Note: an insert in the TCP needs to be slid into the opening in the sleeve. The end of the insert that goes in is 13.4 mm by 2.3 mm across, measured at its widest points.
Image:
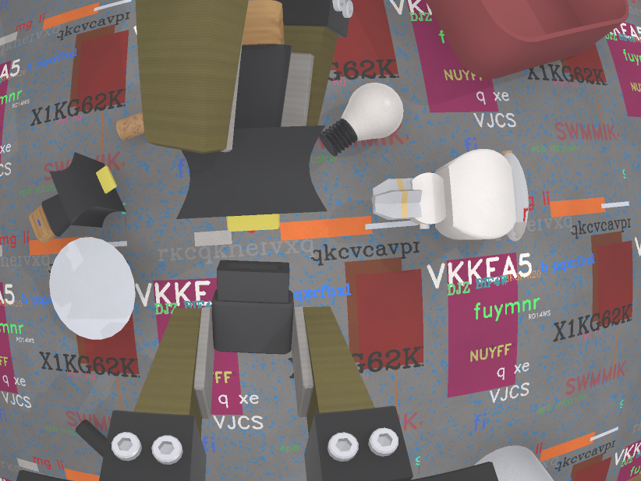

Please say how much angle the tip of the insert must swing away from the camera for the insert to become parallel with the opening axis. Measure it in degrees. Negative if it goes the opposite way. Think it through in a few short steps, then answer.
If it were straight, the insert would be seen about 73° from end-on
It's seen about 75° from end-on
Its tail end leans 75 - 73 = 2° away from the camera, so its tip points towards the camera
Answer: +2
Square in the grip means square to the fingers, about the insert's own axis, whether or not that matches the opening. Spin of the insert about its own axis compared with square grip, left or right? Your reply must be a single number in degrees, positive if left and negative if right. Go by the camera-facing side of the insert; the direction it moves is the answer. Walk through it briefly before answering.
Across its tip, its midline runs from (228, 230) to (278, 228)
Square in the fingers, that would run from (233, 227) to (275, 231)
So it's rolled about 31° right
Answer: -31
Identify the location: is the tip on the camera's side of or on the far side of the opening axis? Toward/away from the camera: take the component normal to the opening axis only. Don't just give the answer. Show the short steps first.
Tip at (253, 229), opening at (253, 266)
Gap along the axis ≈ 9.3 mm
Pushed straight in, it lands at (253, 263)
Its miss has a component of 3.4 px away from the camera
Scale that way ≈ 1.46 px/mm
Offset = 3.4 / 1.46 = 2.3 mm
Answer: Far side
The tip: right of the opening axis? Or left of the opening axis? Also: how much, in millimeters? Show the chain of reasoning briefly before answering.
Tip at (253, 229), opening at (253, 266)
Gap along the axis ≈ 9.3 mm
Pushed straight in, it lands at (253, 263)
Its miss has a component of 0.7 px left
Scale that way ≈ 3.86 px/mm
Offset = 0.7 / 3.86 = 0.2 mm
Answer: Left, 0.2 mm
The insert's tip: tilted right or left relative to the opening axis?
Right
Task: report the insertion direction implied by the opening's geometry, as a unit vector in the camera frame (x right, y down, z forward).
[-0.03, 0.96, 0.27]
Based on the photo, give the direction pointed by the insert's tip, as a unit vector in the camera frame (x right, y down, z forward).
[0.04, 0.97, 0.23]
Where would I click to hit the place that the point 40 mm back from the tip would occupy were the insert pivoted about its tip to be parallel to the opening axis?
(257, 68)
